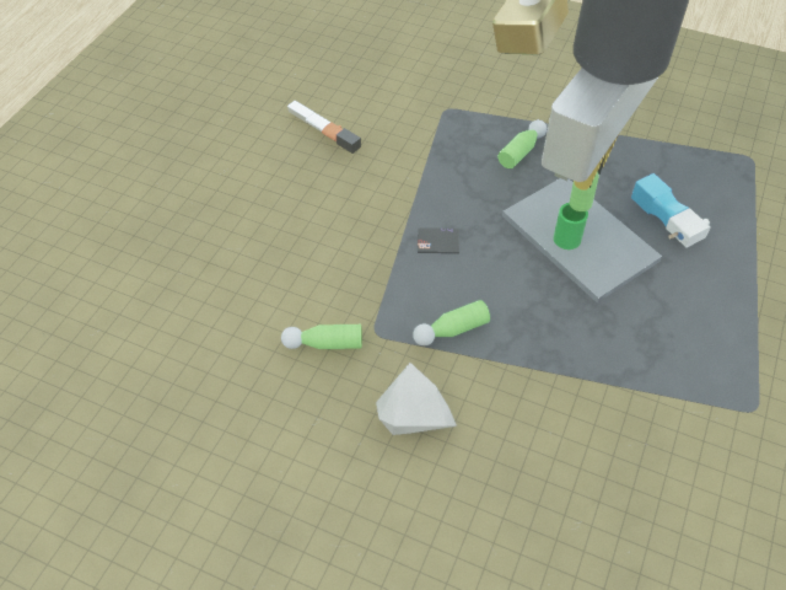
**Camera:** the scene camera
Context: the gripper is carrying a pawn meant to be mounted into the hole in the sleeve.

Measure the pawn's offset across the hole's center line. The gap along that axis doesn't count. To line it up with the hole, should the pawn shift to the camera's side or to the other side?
the camera's side
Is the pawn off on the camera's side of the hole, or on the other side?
the other side
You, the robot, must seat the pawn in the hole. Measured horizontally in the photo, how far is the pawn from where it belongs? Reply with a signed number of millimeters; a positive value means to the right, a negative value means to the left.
+3.4 mm
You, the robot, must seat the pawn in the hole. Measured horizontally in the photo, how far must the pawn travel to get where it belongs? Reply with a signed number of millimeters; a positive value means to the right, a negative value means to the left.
-3.4 mm
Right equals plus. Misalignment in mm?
3.4 mm
